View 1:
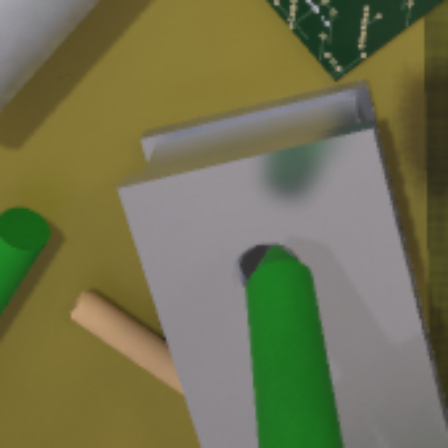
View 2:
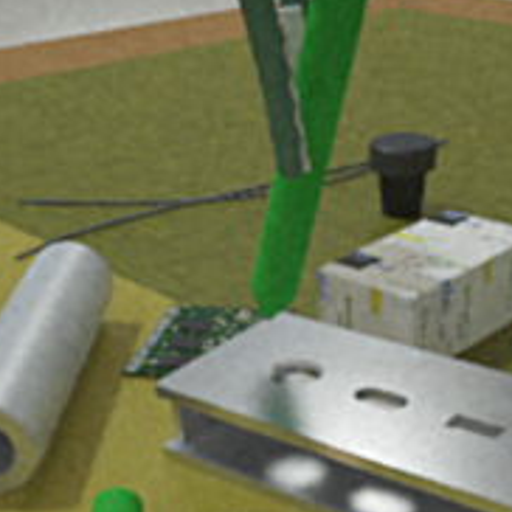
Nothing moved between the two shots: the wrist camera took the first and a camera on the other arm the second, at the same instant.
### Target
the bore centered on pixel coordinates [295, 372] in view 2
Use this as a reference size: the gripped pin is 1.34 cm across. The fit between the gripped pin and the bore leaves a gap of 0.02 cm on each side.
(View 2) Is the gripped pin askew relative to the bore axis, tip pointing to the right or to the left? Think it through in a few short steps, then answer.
Tip at [267, 317]
50 mm back along its center line: [306, 144]
If it were straight, that would be at [256, 137]
The difference has a component of 49.4 px to the right
At about 3.9 px/mm, that's 49.4 / 3.9 = 12.7 mm
Its tail end leans asin(12.7 / 50) = 15° that way, so its tip points to the left
Answer: Left
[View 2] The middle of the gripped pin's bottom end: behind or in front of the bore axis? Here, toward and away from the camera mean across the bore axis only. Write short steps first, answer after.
View 2: tip at [267, 317], bore at [295, 372]
View 1: tip at [275, 251], bore at [268, 275]
Let g be the gap along the axis, d the offset away from view 2's camera, and s the offset to the right in view 2
s ≈ -7.2 mm
In view 2 it looks 15.8 mm out along the axis: 0.89 g + 0.46 d + 0.01 s = 15.8
In view 1 it looks -4.4 mm out along the axis: 0.63 g - 0.65 d + 0.42 s = -4.4
Solving: g = 11.2 mm, d = 12.9 mm
Answer: Behind
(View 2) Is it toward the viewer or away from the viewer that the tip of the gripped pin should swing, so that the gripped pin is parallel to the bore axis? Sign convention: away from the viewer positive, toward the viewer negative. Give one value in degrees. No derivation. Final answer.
-3
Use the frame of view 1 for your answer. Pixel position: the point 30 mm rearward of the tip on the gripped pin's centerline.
[294, 398]
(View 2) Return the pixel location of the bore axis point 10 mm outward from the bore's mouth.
[294, 339]
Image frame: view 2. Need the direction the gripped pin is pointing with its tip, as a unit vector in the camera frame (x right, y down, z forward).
[-0.23, 0.78, 0.58]
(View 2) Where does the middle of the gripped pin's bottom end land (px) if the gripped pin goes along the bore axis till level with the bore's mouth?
[269, 353]
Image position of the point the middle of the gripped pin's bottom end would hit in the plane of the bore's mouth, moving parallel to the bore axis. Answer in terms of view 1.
[278, 216]
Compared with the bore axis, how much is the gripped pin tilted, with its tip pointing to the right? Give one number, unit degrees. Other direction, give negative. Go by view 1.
-11
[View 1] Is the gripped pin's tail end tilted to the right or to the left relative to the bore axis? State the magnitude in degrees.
Right, 11°
